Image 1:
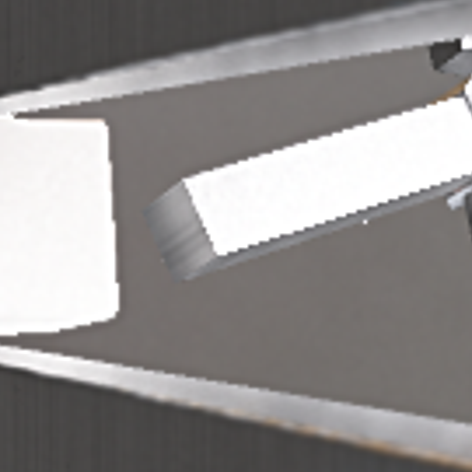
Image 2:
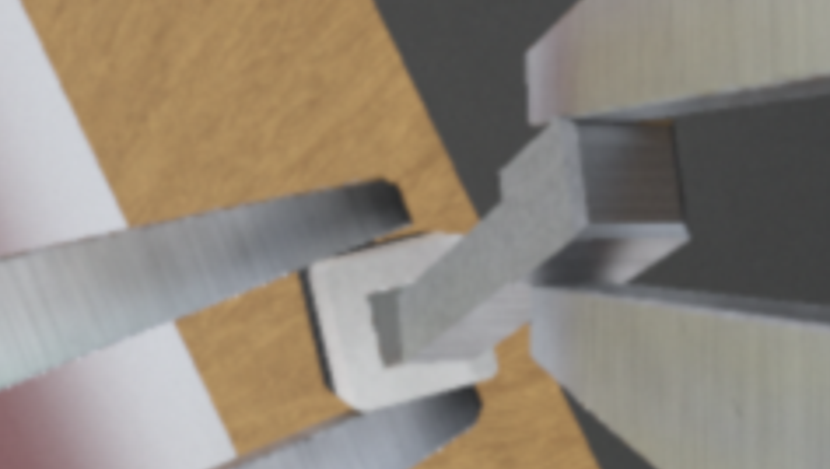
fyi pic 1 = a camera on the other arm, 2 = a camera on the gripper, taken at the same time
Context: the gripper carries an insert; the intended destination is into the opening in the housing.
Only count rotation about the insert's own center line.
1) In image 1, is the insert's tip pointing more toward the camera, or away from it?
toward
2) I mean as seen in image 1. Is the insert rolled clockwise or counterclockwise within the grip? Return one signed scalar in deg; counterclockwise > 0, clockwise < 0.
1
